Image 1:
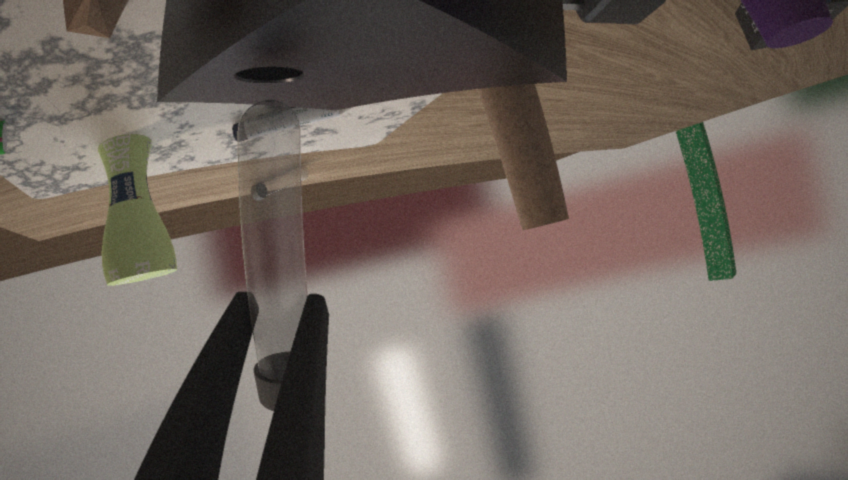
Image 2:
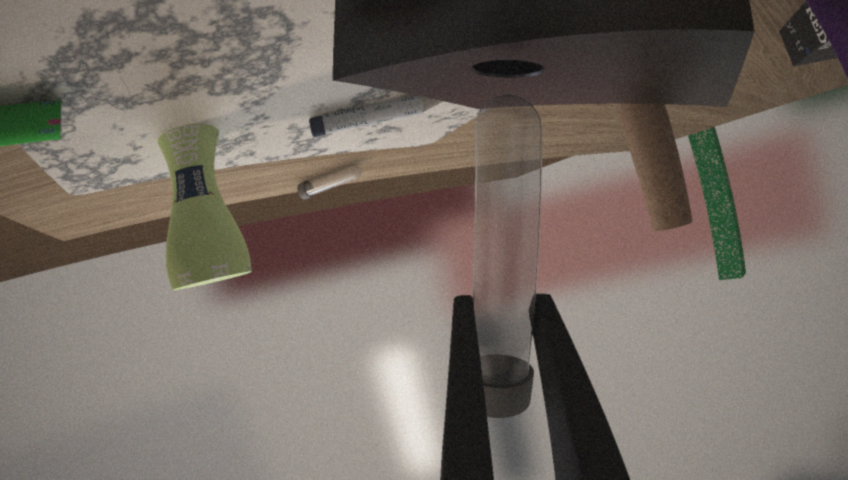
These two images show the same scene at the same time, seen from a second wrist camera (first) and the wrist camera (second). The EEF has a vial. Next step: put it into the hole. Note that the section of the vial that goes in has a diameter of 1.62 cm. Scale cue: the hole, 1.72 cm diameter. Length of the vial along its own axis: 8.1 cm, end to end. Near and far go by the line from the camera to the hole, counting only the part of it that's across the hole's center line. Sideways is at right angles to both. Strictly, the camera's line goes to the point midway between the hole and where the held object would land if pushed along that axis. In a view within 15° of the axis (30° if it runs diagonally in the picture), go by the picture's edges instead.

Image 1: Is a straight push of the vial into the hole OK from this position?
Yes. It's lined up and straight, so guide it straight in.
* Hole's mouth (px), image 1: [269, 75]
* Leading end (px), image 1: [269, 100]
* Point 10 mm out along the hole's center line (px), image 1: [268, 113]
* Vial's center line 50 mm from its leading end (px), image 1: [277, 293]
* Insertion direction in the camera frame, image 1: [0.00, -0.98, -0.18]
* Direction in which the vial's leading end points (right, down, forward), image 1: [0.00, -0.98, -0.18]
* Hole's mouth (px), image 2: [507, 69]
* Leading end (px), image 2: [508, 95]
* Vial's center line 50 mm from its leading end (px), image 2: [504, 295]
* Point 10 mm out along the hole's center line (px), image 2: [508, 109]
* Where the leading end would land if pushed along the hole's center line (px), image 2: [508, 69]
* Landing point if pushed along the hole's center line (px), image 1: [269, 75]
